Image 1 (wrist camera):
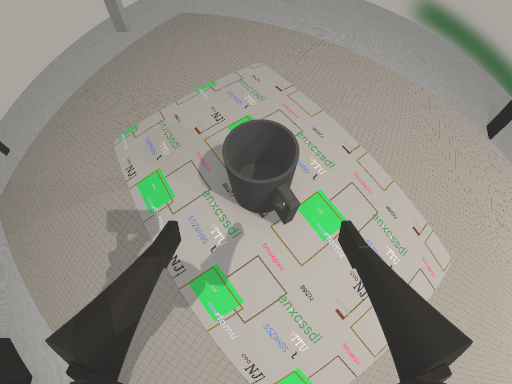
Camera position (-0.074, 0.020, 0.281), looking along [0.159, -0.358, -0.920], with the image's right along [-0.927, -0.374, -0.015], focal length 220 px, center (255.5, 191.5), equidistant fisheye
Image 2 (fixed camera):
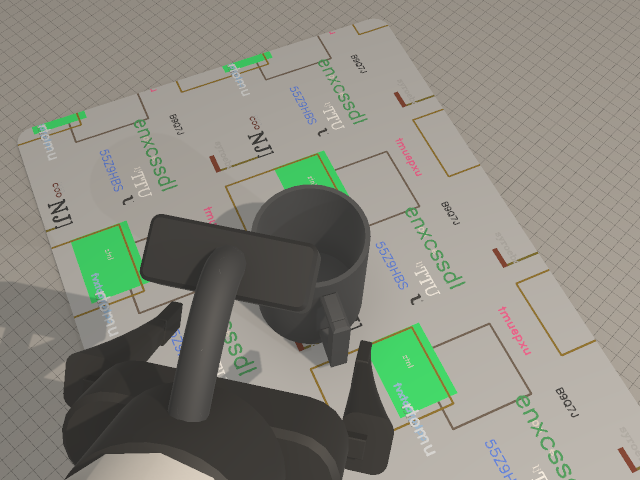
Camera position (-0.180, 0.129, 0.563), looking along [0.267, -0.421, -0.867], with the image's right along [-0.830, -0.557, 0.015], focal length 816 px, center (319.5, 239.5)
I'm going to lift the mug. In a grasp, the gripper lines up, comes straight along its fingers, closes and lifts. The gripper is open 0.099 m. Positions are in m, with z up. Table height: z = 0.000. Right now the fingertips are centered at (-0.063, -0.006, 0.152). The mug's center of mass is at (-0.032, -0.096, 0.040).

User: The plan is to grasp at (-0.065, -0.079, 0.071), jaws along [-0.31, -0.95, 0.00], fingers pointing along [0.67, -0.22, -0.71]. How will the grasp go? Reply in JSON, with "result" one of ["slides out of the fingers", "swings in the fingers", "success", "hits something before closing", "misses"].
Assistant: {"result": "success"}
